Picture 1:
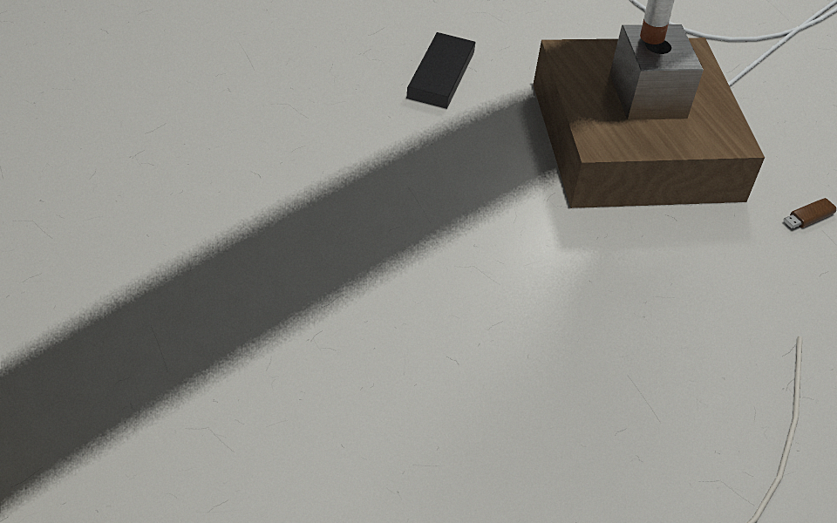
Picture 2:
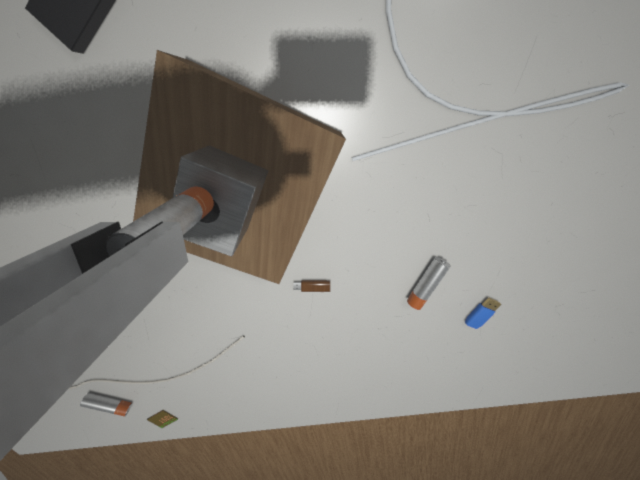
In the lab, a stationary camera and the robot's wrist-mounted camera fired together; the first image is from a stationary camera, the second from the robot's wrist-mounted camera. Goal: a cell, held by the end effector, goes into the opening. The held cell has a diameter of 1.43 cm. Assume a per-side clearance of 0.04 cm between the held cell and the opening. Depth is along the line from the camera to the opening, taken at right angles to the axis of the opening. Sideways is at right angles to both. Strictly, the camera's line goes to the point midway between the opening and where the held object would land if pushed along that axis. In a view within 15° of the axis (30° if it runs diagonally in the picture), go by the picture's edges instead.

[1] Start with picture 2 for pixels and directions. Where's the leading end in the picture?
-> [199, 200]
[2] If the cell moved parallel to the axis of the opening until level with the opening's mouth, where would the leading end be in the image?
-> [201, 198]
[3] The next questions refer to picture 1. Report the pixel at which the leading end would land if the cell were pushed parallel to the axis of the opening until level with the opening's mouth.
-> [651, 40]
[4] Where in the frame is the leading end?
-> [652, 37]
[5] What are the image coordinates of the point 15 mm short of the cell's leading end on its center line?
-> [657, 15]
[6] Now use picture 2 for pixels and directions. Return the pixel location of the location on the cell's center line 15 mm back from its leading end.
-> [183, 211]
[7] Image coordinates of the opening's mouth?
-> [204, 209]
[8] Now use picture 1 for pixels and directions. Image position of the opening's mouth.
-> [658, 46]
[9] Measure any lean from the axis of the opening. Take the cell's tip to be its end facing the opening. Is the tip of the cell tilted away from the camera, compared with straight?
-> Yes
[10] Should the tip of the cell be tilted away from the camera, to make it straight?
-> No
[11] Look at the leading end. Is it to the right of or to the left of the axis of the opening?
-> Left
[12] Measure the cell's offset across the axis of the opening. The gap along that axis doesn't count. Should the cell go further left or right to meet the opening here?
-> right
